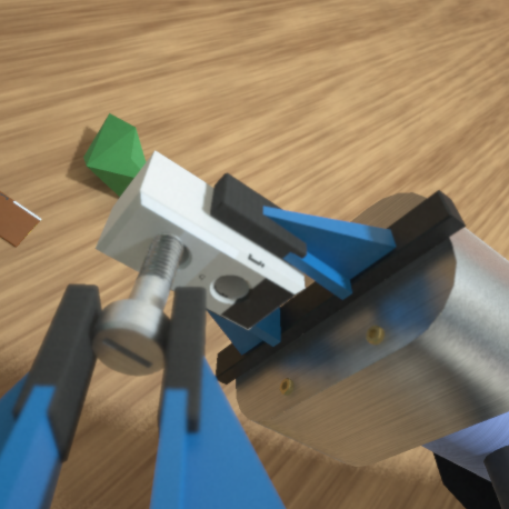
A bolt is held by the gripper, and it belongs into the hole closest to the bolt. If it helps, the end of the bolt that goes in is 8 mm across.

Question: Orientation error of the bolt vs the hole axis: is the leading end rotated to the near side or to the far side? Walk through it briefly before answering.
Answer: If it were straight, the bolt would be seen about 44° from end-on
It's seen about 41° from end-on
Its back end leans 44 - 41 = 3° to the near side, so its leading end points to the far side
So: Far side
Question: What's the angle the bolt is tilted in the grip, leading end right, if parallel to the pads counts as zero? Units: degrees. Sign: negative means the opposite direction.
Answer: 7
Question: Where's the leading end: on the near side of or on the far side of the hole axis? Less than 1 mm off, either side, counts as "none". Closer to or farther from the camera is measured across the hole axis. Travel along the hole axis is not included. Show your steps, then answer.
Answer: Leading end at (168, 244), hole at (169, 255)
Gap along the axis ≈ 0.5 mm
Pushed straight in, it lands at (168, 243)
Its miss has a component of 11.7 px to the near side
Scale that way ≈ 2.89 px/mm
Offset = 11.7 / 2.89 = 4.0 mm
So: Near side
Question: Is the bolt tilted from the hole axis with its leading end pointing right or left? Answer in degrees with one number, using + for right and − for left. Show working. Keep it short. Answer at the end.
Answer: Leading end at (168, 244)
30 mm back along its center line: (131, 342)
If it were straight, that would be at (142, 350)
The difference has a component of 12.6 px left
At about 5.26 px/mm, that's 12.6 / 5.26 = 2.4 mm
Its back end leans asin(2.4 / 30) = 5° that way, so its leading end points right
So: 5
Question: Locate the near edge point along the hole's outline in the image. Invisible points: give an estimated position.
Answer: (173, 242)
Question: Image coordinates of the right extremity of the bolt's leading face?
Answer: (183, 249)
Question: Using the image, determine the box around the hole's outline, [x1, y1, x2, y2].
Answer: [151, 241, 188, 268]
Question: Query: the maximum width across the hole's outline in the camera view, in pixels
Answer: 38 px
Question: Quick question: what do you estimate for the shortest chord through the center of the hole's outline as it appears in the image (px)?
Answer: 27 px
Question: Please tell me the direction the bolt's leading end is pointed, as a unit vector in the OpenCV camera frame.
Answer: [0.15, -0.56, 0.82]
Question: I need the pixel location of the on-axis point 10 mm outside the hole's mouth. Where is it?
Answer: (162, 285)
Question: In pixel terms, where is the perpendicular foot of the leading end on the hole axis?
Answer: (169, 257)
